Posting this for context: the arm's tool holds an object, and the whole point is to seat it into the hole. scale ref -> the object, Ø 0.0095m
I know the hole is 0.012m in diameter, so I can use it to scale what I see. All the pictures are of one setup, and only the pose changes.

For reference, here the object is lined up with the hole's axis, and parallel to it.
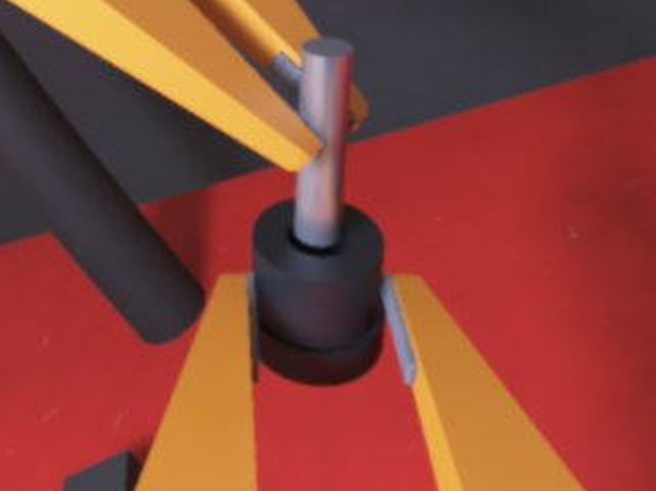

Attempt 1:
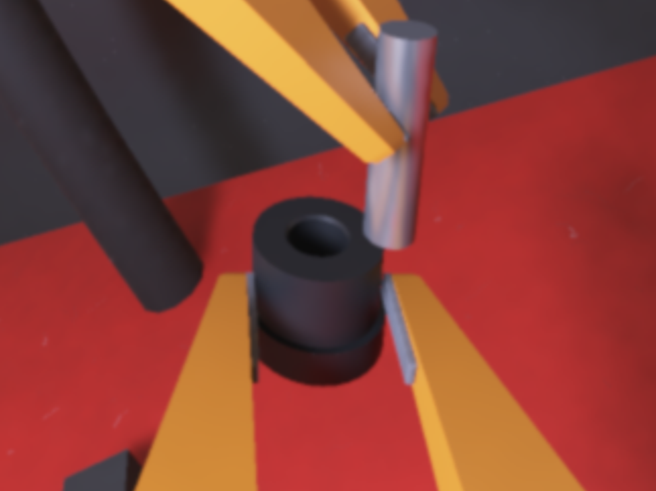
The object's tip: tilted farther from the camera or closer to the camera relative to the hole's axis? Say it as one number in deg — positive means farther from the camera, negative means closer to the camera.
0

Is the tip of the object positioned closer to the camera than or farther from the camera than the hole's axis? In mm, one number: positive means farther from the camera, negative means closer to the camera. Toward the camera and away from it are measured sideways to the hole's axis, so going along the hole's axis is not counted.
-6.8

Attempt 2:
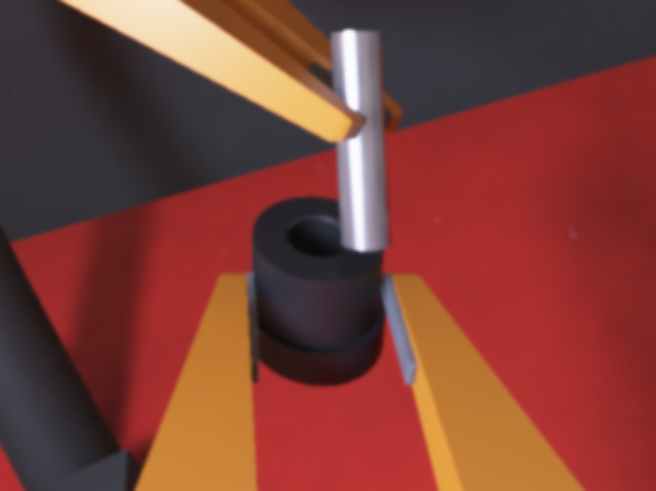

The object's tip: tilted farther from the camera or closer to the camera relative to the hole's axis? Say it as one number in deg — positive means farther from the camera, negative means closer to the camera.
-24

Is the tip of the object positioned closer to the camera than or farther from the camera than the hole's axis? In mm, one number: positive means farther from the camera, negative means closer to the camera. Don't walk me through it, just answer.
-5.8

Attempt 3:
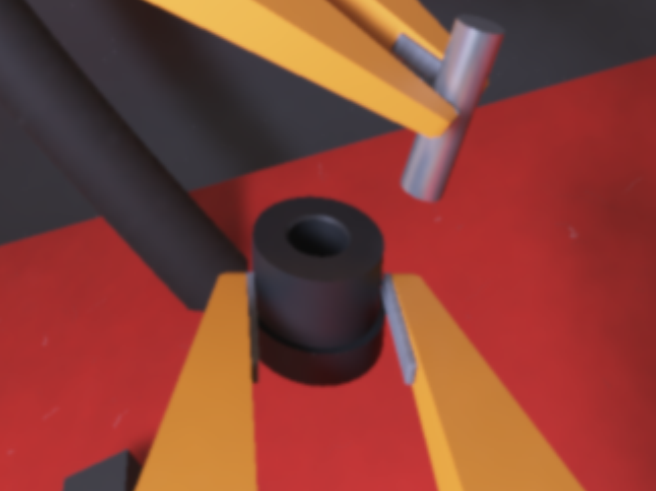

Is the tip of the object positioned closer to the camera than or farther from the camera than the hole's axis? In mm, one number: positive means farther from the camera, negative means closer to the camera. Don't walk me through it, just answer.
20.8

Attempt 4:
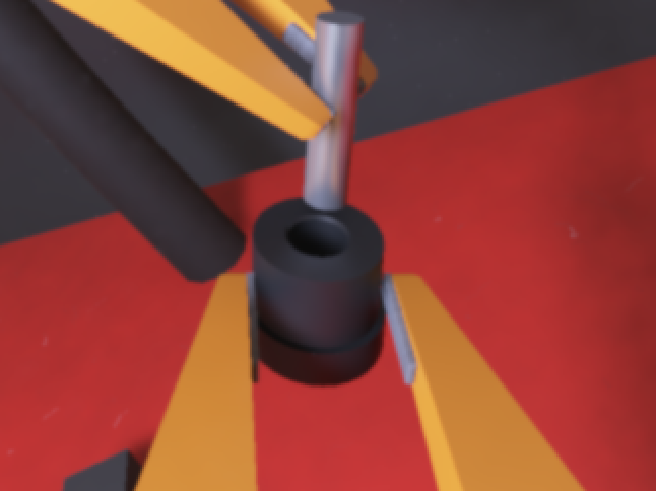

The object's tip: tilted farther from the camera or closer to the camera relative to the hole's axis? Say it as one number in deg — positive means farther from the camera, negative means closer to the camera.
-3

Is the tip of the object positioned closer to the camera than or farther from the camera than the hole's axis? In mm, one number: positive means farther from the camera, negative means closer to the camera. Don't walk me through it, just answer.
9.2

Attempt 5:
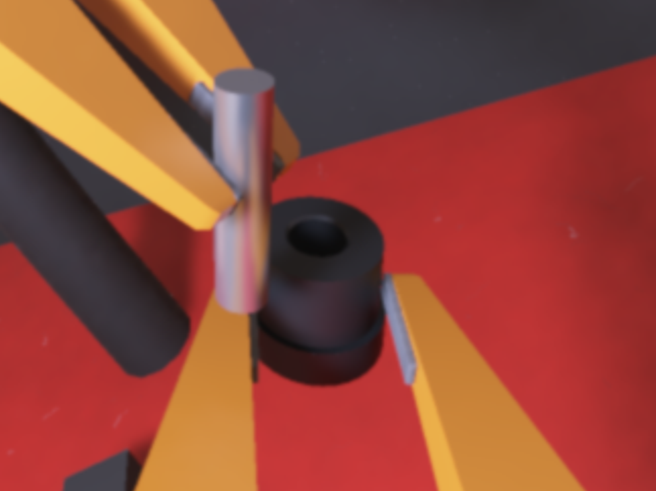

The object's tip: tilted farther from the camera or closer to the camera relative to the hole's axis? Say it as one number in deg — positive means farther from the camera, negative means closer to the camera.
0

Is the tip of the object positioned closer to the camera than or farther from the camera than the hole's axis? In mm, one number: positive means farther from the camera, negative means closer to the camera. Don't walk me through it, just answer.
-22.4
